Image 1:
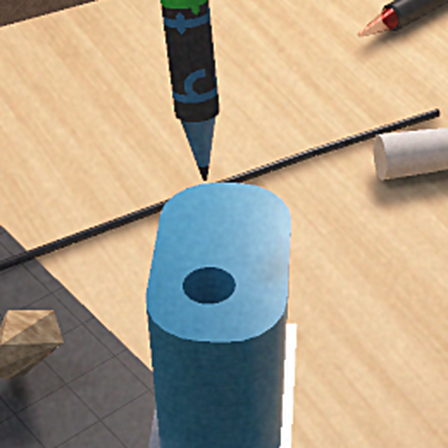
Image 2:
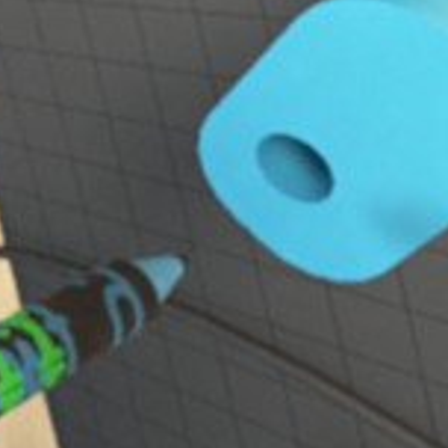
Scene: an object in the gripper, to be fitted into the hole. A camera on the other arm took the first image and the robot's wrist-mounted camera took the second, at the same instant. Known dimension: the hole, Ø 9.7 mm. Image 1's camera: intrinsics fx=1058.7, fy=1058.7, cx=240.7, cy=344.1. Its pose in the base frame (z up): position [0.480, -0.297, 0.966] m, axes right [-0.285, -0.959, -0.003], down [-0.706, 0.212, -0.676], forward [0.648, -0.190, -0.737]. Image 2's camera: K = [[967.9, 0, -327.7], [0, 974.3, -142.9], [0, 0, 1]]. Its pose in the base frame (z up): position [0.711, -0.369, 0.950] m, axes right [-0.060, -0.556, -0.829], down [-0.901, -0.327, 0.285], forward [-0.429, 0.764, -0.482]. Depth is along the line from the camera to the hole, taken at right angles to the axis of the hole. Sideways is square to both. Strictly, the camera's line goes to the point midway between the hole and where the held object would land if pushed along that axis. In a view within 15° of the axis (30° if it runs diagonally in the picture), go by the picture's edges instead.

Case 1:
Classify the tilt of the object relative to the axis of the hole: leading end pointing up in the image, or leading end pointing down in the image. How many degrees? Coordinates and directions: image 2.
down, 5 degrees
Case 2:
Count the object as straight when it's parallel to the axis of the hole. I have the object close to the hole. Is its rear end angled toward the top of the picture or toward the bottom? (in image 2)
Top
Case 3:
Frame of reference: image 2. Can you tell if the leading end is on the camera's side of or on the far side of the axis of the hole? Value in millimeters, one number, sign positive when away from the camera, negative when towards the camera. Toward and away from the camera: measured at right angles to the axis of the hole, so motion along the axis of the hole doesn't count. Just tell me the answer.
0
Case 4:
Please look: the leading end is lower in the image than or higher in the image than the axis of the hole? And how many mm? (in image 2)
0 mm
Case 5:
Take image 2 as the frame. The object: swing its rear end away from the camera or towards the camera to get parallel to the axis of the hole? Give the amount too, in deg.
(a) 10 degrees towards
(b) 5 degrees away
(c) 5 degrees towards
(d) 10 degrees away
d
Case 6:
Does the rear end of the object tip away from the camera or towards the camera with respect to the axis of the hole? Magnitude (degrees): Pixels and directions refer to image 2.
towards, 10 degrees
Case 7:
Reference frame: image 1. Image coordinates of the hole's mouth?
[209, 285]
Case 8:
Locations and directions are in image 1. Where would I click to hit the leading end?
[205, 180]
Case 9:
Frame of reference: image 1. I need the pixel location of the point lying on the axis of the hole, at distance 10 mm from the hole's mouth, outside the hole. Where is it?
[207, 244]
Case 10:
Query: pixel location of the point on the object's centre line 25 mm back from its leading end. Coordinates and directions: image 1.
[188, 33]
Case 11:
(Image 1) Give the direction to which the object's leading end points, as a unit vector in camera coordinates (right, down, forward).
[0.08, 0.79, 0.61]
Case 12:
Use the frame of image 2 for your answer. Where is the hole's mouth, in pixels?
[293, 168]
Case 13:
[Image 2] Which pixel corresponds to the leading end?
[188, 257]
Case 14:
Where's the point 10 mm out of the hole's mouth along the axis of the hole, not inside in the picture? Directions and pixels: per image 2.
[252, 202]
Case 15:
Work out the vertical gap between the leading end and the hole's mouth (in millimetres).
24 mm
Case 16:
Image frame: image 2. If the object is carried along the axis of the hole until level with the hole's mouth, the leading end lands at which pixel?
[293, 168]
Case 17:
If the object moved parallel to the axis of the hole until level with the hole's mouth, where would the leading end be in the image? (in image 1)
[208, 285]
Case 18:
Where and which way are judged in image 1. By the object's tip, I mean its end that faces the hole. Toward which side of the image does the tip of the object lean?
Right
